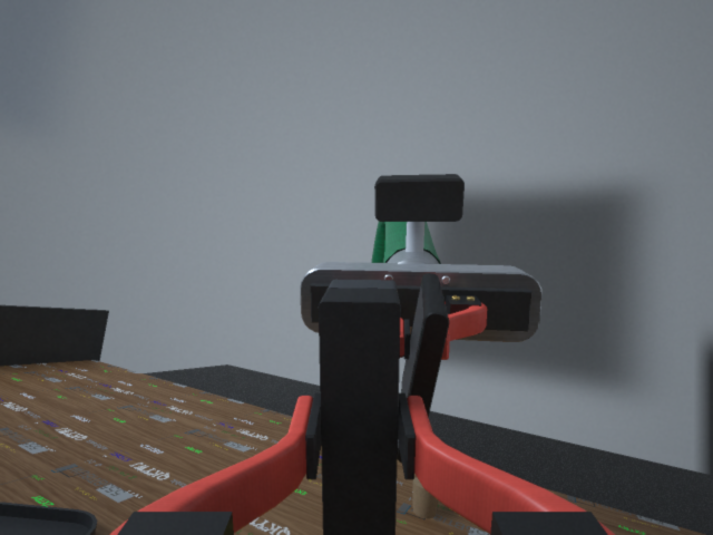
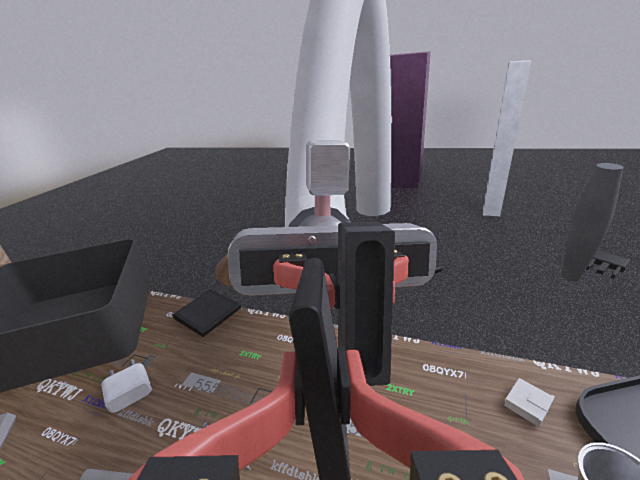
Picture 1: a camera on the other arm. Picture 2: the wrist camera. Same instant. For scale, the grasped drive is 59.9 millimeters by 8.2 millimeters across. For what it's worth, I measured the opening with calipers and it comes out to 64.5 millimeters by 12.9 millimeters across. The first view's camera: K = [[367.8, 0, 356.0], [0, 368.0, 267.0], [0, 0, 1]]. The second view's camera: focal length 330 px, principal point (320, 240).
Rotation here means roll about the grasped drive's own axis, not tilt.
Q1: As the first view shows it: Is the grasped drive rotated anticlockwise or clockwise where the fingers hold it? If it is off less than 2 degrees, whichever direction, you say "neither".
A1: Clockwise
